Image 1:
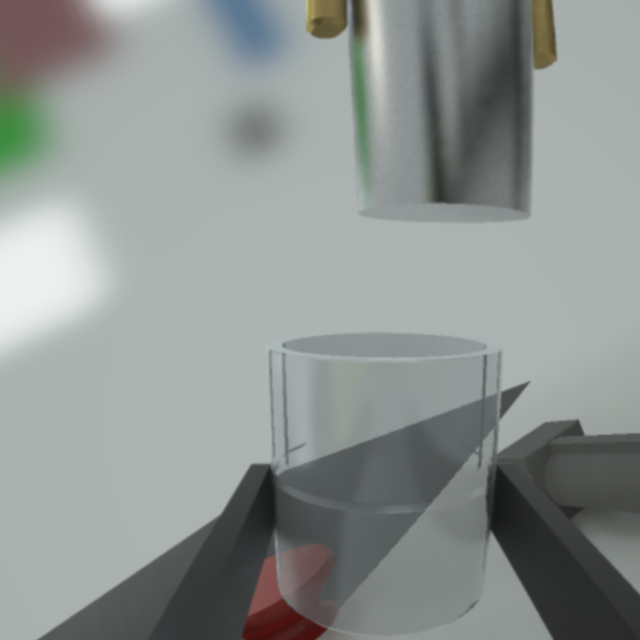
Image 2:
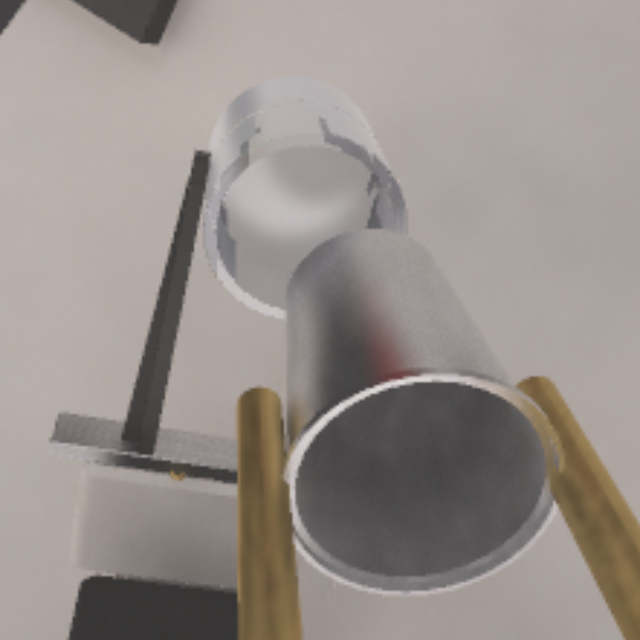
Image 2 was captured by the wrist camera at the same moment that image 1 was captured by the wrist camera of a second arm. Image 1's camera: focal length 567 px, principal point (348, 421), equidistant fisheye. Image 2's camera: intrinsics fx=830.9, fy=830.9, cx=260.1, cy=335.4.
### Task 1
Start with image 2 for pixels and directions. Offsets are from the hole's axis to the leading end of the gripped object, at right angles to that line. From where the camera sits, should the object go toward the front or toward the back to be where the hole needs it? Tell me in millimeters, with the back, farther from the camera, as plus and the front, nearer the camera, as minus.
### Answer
-8.5 mm
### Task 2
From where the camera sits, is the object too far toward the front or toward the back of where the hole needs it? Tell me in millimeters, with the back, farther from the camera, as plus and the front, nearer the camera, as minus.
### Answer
+8.5 mm
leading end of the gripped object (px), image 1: (444, 214)
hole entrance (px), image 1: (384, 343)
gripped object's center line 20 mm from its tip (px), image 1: (443, 125)
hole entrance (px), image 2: (305, 232)
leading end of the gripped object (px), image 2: (365, 303)
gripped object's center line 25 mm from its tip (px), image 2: (382, 361)
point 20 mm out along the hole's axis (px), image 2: (312, 266)
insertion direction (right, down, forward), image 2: [-0.03, -0.50, 0.86]
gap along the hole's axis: 28.4 mm
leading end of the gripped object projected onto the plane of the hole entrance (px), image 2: (350, 252)
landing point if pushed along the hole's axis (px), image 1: (443, 344)
